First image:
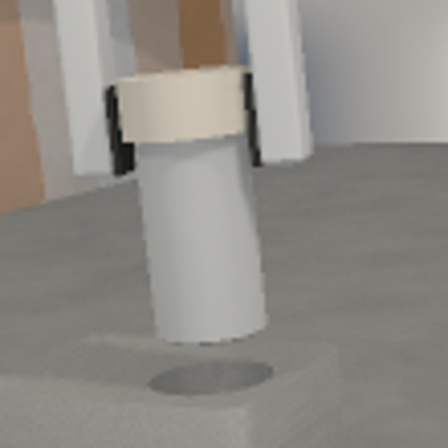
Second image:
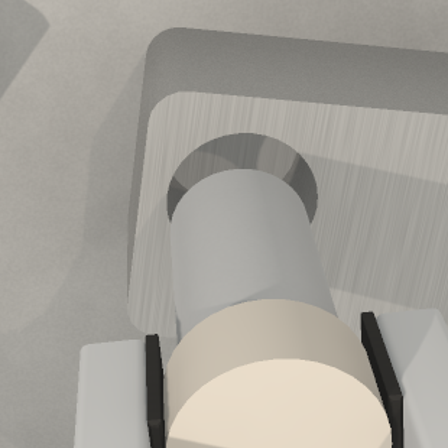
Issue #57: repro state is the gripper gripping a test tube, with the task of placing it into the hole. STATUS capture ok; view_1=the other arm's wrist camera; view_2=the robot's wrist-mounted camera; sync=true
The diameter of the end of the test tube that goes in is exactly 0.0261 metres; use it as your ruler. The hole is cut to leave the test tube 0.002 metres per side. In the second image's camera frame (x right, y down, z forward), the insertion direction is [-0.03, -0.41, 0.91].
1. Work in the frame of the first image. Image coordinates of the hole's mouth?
[211, 377]
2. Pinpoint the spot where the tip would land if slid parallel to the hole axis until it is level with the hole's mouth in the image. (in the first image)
[217, 378]
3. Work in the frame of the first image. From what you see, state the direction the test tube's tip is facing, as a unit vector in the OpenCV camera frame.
[0.11, 0.97, 0.20]
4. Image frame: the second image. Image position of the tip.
[238, 227]
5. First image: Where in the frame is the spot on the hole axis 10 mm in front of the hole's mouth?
[207, 337]
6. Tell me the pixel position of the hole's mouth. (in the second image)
[242, 201]
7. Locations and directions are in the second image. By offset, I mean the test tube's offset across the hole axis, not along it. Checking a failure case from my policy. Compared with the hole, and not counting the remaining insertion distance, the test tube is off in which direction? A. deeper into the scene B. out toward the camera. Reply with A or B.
B
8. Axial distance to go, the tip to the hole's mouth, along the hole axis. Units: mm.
11.1 mm
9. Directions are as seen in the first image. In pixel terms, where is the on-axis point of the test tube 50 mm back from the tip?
[188, 122]
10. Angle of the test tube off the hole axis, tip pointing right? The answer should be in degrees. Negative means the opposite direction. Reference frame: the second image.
0
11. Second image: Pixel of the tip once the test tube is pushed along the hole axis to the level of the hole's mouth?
[233, 199]
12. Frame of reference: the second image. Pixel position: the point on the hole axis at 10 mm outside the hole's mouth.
[247, 226]
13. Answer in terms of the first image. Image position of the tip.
[212, 332]
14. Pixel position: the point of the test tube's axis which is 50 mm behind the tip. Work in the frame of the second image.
[269, 397]
